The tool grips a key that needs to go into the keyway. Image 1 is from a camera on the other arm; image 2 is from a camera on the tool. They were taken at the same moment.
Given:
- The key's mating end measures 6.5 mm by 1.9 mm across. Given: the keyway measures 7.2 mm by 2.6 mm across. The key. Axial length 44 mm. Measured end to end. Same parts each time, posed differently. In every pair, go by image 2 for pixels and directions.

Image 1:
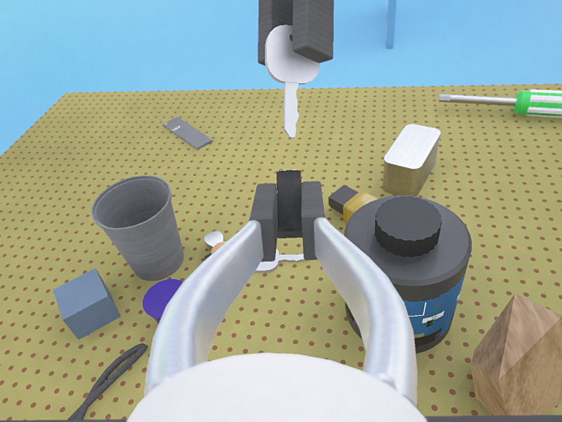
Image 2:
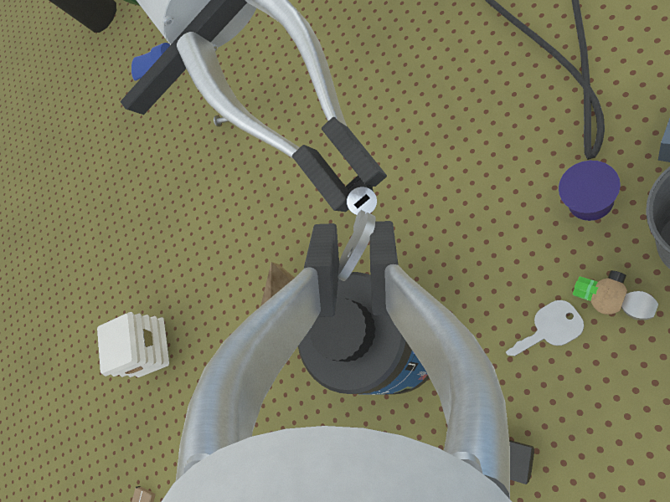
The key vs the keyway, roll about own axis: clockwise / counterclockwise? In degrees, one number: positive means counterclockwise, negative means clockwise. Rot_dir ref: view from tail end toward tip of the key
21.2
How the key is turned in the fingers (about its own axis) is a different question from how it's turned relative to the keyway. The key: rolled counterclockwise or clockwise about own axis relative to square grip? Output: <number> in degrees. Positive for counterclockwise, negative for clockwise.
-30.8
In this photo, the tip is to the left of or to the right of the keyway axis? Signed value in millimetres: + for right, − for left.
-1.4
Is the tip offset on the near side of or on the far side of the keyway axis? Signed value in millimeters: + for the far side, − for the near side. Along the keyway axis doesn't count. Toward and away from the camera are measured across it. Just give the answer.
1.1

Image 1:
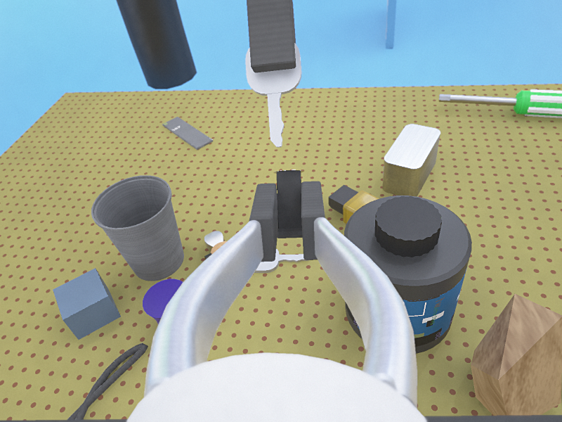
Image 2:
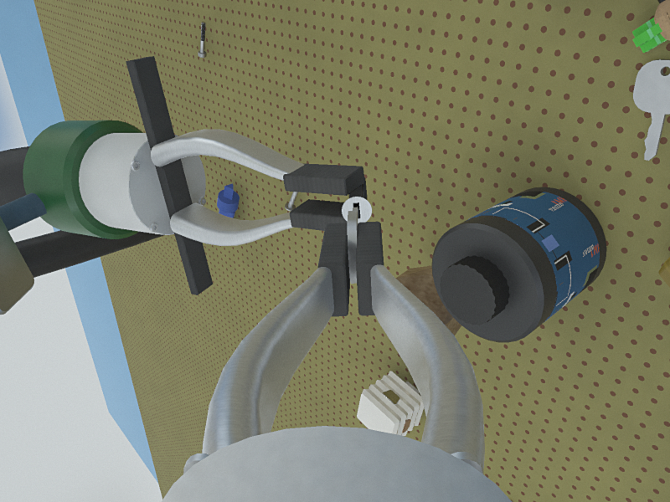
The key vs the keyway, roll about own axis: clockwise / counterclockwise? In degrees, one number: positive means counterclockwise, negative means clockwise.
-2.5
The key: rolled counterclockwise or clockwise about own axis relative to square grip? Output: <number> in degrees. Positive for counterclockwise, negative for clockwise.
0.0
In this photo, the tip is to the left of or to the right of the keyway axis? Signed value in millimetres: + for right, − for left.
-0.5
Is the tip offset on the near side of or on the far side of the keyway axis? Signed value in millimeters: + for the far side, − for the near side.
-3.5

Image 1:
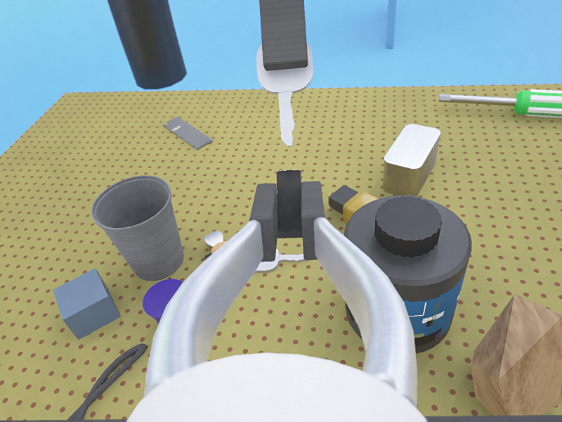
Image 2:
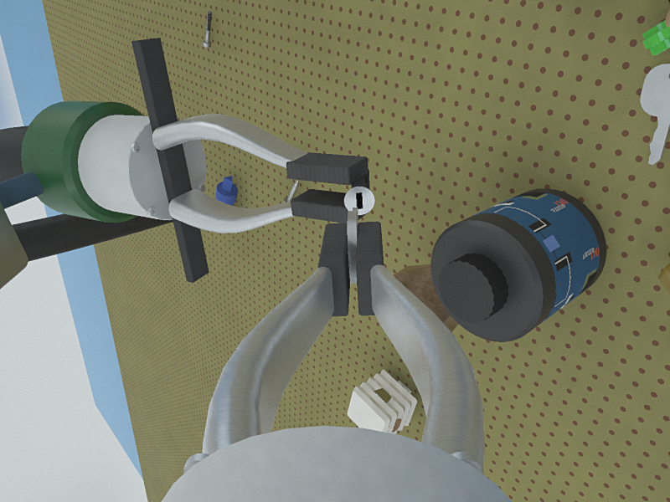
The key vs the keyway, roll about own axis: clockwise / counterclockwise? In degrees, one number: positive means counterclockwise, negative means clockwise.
0.0
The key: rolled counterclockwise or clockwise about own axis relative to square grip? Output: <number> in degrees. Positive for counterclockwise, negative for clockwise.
0.0
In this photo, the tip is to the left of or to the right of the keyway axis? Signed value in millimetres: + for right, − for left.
-1.3
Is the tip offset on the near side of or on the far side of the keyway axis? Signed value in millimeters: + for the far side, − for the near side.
1.0

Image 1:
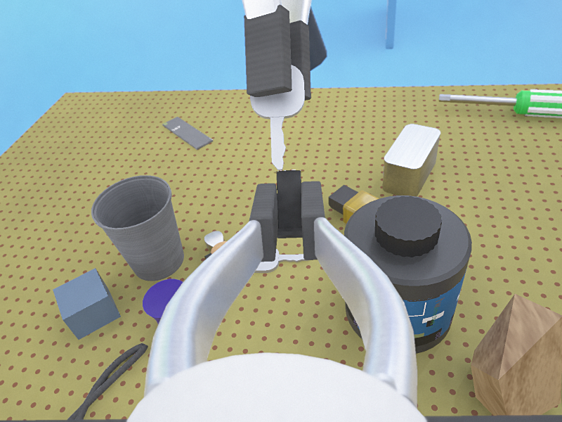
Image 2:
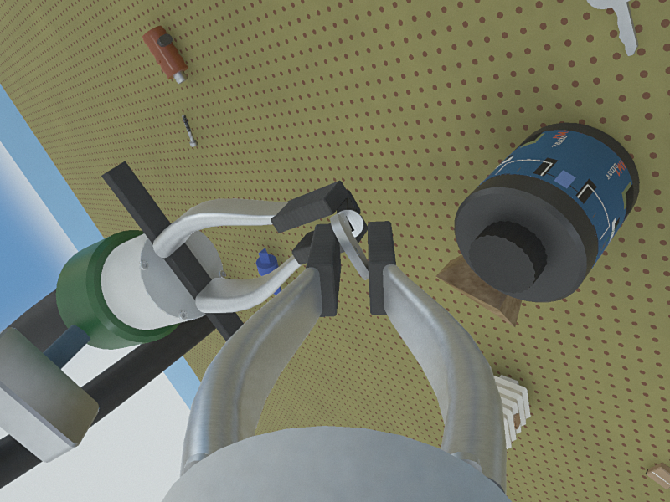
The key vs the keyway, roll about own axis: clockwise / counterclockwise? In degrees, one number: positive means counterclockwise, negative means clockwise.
1.7
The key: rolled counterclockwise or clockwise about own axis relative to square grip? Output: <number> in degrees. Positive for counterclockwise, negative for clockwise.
27.1
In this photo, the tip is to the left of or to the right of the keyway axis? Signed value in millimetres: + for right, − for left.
-1.4
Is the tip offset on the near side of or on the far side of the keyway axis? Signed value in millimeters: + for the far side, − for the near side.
-3.2

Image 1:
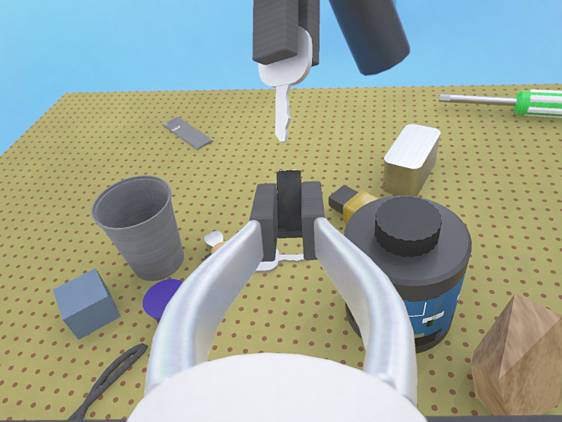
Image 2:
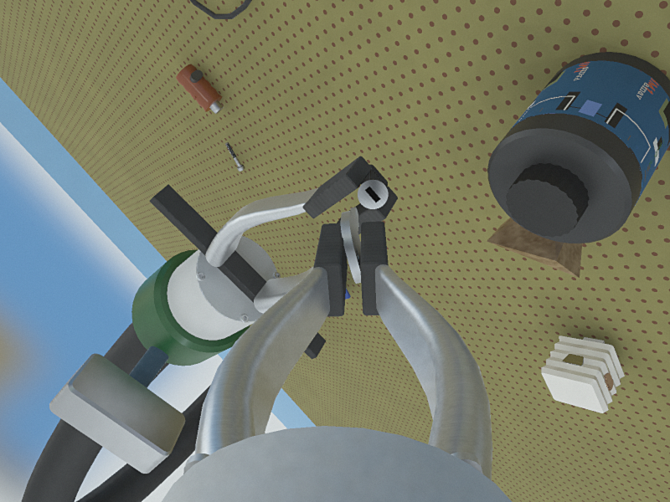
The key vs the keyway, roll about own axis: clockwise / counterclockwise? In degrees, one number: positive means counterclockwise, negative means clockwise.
-26.9
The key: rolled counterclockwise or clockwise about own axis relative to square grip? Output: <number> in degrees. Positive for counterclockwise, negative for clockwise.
11.0
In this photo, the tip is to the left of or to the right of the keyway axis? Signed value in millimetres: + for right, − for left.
-6.4
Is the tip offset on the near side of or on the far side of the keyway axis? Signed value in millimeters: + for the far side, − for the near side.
4.7

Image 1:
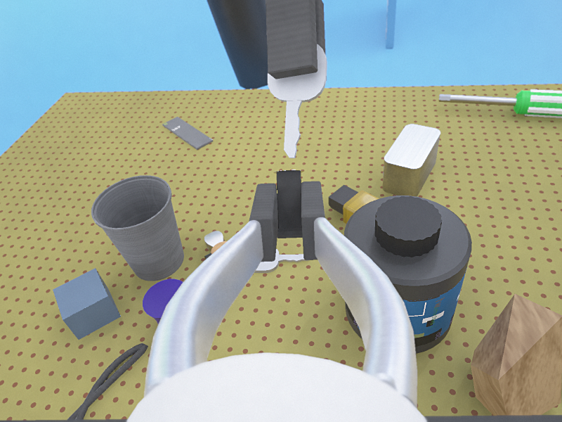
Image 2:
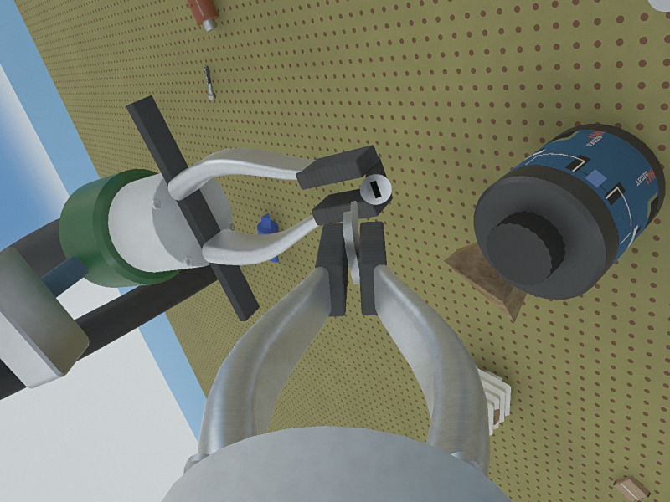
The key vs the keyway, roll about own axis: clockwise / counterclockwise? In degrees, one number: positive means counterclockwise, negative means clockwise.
-9.4
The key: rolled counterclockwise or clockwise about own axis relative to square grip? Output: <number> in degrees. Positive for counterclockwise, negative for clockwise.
7.5
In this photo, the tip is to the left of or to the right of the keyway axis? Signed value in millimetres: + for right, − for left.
-8.2
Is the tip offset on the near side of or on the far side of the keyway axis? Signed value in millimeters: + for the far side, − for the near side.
5.0
